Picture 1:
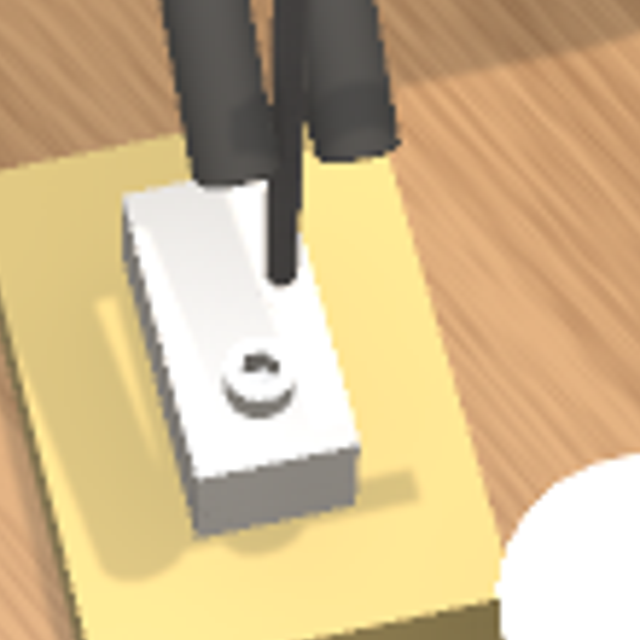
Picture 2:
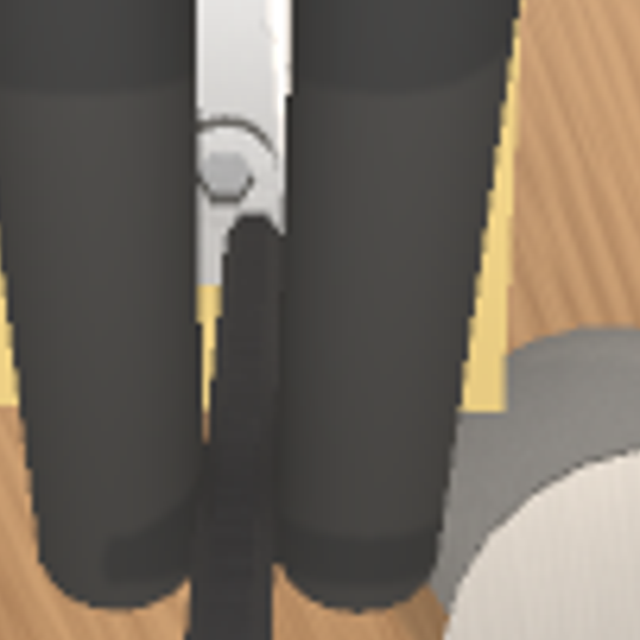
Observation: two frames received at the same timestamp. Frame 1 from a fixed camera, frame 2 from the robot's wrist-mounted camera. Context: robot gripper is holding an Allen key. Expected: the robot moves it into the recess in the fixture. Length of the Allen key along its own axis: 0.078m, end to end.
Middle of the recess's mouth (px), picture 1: [259, 368]
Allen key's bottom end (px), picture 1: [280, 274]
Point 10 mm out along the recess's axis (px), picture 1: [261, 328]
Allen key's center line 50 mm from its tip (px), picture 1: [288, 79]
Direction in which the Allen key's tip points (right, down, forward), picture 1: [-0.01, 0.43, 0.90]
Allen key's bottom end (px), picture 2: [253, 236]
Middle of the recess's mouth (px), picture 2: [225, 178]
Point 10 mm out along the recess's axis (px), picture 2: [224, 205]
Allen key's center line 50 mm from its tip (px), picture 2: [235, 532]
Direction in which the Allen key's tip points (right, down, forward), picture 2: [0.02, -0.40, 0.92]
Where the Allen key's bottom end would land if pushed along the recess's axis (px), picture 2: [253, 174]
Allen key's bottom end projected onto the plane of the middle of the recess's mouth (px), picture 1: [277, 361]
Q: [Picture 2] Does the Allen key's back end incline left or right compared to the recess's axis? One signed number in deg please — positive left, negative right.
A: 1
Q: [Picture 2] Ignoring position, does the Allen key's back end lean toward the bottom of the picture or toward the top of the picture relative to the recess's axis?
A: Down
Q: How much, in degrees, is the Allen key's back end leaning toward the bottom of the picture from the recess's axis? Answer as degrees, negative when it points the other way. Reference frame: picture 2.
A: 4
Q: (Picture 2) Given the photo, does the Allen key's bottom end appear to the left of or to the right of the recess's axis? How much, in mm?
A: Right, 2.1 mm
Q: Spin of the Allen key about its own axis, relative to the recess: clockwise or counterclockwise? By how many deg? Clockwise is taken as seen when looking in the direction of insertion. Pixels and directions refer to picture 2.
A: Can't tell exactly from this view: probably between 9° clockwise and 21° counterclockwise. I'd look again from closer, or from another side.
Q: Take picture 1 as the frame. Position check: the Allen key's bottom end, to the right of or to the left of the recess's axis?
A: Right
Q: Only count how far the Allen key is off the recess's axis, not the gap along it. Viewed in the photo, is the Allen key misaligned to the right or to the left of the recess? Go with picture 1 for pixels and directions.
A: Right
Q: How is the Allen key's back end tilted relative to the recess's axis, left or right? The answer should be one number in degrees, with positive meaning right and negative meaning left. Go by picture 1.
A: 0
